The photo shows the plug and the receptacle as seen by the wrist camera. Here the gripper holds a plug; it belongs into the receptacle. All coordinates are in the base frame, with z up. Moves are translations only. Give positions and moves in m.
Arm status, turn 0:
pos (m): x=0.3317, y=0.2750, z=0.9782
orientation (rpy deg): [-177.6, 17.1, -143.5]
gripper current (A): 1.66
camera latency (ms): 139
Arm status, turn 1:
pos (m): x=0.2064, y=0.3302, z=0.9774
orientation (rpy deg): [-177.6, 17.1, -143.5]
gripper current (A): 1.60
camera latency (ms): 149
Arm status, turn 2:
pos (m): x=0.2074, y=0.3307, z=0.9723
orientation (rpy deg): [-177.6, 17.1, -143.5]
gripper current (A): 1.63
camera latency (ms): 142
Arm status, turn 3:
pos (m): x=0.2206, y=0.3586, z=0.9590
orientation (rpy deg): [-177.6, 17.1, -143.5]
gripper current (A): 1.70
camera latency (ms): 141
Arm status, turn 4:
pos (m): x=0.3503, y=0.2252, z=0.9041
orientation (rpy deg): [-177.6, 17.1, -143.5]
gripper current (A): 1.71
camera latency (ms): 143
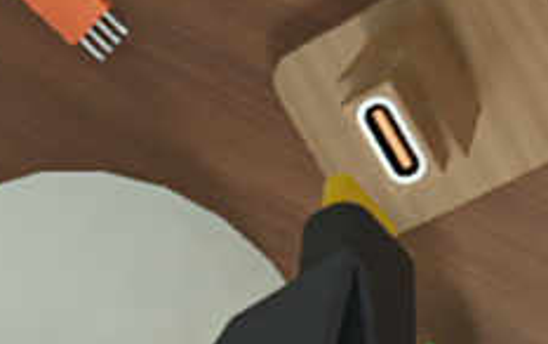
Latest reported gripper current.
1.71 A
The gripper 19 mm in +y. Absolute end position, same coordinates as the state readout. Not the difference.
x=0.3503, y=0.2442, z=0.9041
